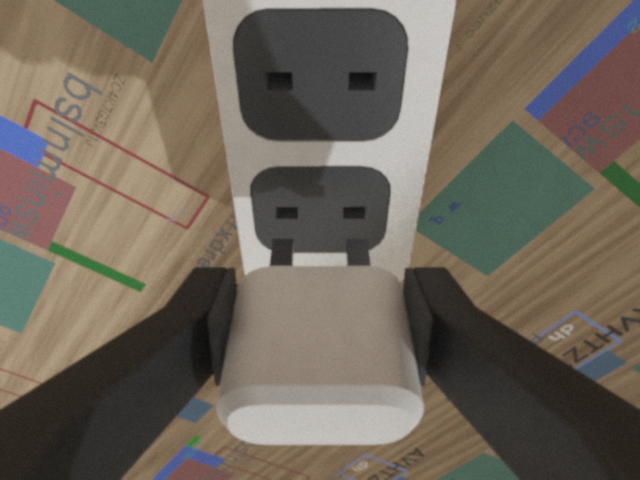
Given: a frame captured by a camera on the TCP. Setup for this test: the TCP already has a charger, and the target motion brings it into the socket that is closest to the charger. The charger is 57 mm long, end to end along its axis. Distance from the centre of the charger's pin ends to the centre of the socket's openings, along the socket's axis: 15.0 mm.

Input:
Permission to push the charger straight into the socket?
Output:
Yes. It's lined up and straight, so slide it straight in.
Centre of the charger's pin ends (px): [319, 242]
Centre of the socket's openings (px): [320, 212]
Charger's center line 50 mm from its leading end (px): [319, 393]
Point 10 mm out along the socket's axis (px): [320, 232]
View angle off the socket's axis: 37.6°
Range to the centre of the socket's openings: 15.0 cm
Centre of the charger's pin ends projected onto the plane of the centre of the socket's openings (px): [319, 212]
